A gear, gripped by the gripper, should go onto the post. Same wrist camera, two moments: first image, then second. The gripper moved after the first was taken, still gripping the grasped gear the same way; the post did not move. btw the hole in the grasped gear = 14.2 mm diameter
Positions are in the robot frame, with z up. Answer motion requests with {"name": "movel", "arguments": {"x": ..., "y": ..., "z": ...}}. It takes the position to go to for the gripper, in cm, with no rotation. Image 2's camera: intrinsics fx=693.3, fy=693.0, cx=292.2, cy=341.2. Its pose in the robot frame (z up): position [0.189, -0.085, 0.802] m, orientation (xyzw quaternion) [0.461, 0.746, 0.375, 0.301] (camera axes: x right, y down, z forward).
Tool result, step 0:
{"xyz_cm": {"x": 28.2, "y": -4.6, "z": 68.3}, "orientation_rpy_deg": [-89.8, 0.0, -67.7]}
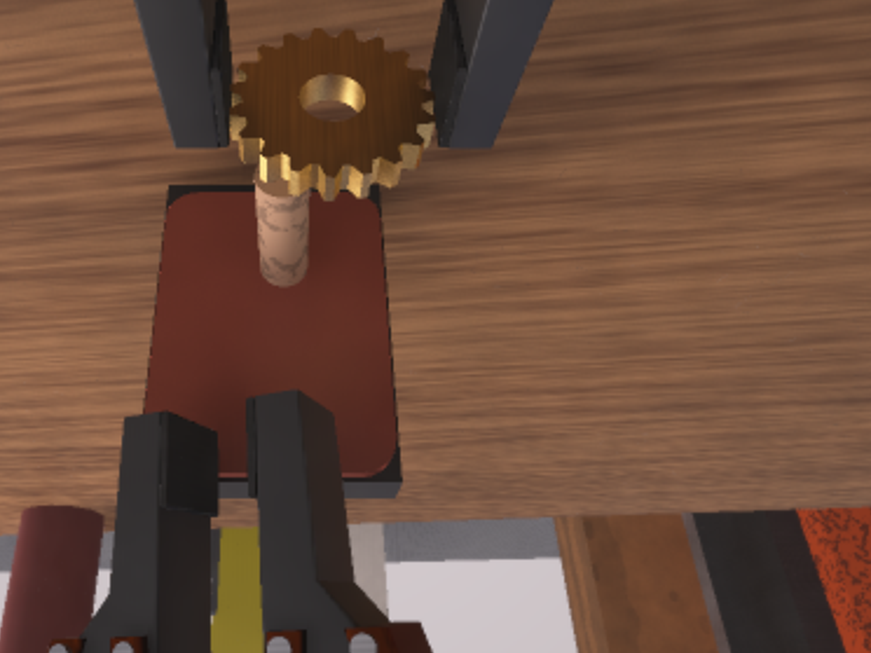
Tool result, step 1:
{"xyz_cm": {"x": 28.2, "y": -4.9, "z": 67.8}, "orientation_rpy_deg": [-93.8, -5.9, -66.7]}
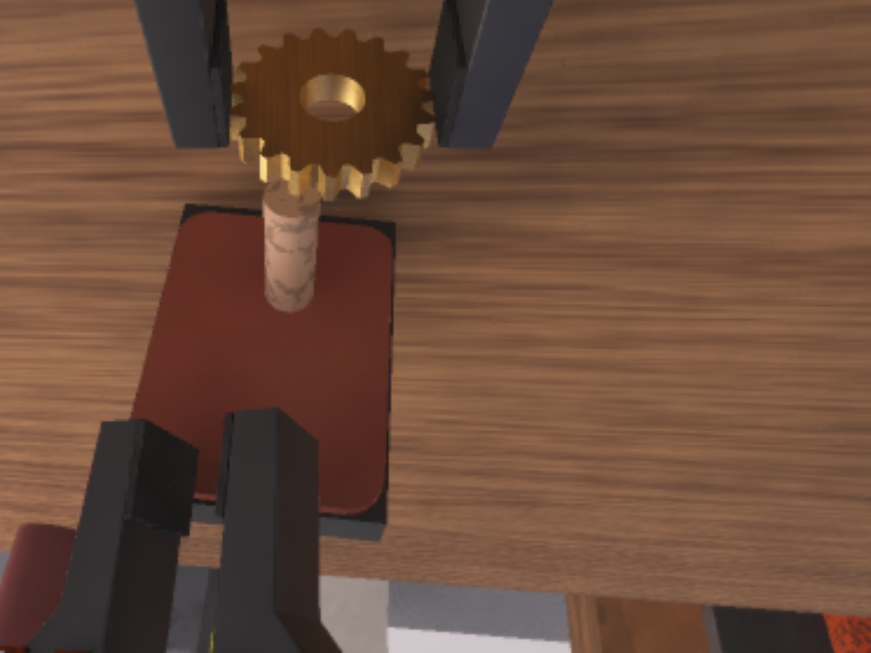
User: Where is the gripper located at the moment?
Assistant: {"x": 28.2, "y": -4.9, "z": 67.8}
